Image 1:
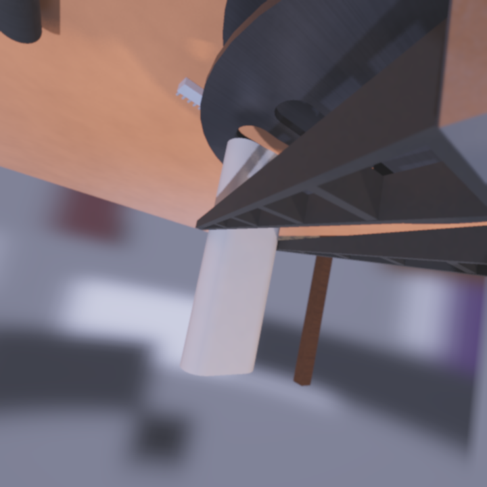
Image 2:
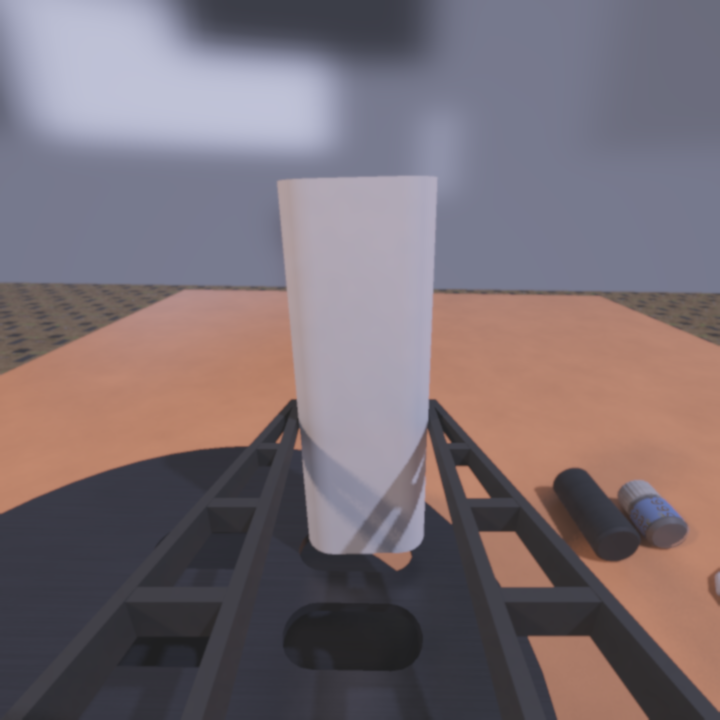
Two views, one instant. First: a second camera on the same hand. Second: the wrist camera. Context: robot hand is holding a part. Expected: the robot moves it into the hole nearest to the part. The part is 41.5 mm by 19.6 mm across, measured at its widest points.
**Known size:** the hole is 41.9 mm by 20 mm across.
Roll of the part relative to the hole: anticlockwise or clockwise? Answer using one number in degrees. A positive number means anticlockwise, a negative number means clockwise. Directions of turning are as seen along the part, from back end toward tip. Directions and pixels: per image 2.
1
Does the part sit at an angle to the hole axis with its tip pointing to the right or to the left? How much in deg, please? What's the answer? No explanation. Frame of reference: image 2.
right, 2 degrees
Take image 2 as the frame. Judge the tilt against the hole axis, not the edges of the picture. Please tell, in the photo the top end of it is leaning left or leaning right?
left
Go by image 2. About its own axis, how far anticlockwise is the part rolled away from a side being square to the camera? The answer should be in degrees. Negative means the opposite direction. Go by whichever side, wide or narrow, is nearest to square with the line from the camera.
-1
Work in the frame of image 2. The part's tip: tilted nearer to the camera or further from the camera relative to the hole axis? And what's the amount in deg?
nearer, 1 degree
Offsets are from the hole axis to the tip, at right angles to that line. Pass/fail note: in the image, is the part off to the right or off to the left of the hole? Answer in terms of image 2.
Off to the right
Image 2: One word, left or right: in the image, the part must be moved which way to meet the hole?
left
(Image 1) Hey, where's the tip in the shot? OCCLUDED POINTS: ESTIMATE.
[260, 155]
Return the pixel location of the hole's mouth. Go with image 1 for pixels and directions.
[268, 145]
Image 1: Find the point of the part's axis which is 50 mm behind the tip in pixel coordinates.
[243, 242]
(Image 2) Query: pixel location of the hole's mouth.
[355, 548]
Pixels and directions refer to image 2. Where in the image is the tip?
[366, 531]
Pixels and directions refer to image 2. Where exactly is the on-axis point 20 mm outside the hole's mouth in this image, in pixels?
[355, 505]
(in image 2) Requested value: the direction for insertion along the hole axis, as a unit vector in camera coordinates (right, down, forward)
[-0.01, 0.93, 0.37]
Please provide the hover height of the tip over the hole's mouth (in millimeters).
8 mm
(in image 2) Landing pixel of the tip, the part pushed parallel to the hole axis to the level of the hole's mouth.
[366, 548]
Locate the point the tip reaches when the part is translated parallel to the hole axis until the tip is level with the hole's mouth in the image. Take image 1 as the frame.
[263, 142]
